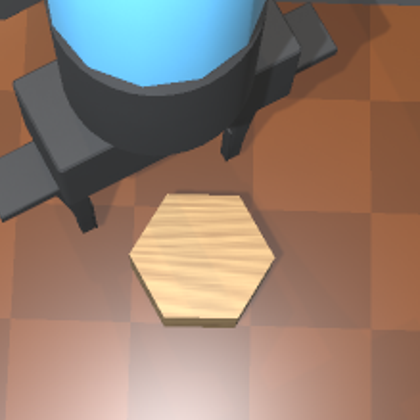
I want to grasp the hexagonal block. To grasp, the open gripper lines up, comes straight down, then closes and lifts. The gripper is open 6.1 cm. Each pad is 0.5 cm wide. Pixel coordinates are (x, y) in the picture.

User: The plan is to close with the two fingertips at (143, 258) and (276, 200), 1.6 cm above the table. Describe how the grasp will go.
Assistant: A finger hits the hexagonal block on the way in.
